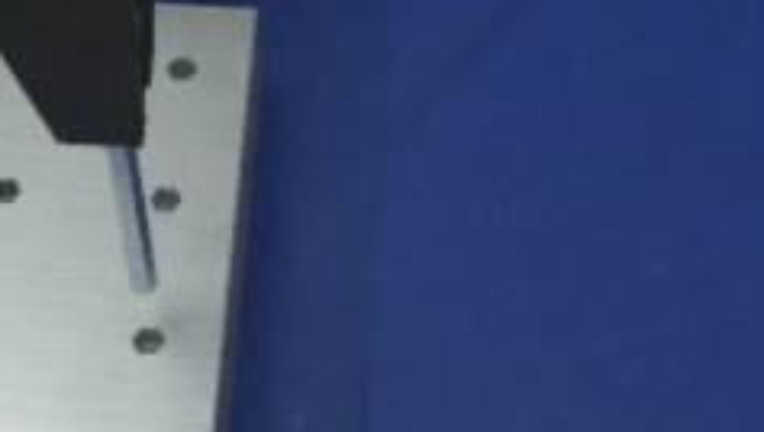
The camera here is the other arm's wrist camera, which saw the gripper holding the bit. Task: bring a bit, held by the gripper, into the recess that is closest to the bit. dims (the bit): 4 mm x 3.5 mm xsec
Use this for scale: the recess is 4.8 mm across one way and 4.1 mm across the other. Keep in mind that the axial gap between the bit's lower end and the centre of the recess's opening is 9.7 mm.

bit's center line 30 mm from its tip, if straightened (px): (122, 175)
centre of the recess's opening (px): (148, 340)
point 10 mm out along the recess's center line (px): (141, 310)
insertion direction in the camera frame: [0.00, 0.45, 0.89]
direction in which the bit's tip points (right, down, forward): [0.00, 0.51, 0.86]

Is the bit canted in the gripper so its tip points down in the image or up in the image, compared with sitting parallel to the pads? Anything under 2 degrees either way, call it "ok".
down

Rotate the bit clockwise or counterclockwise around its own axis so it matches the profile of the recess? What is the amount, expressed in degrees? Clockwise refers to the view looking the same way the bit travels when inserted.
Hard to tell from this view: probably between 20 degrees clockwise and 11 degrees counterclockwise. A closer look or another angle would help.

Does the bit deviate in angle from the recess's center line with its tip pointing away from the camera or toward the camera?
toward

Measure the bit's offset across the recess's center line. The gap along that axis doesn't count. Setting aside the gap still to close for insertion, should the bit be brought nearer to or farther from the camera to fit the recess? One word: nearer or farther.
nearer
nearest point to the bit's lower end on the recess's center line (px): (142, 311)
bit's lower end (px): (144, 284)
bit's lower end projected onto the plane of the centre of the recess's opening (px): (150, 314)
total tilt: 3 degrees
